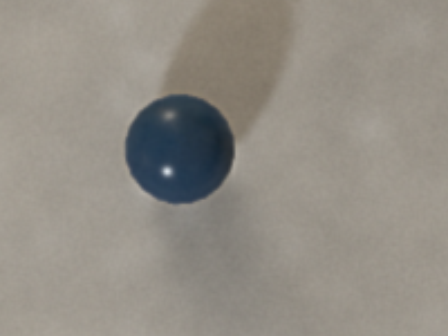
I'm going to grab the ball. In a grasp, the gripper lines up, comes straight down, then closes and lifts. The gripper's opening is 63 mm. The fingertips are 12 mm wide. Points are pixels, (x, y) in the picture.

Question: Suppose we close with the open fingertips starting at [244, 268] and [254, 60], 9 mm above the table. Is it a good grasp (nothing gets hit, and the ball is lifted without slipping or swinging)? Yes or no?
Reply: No
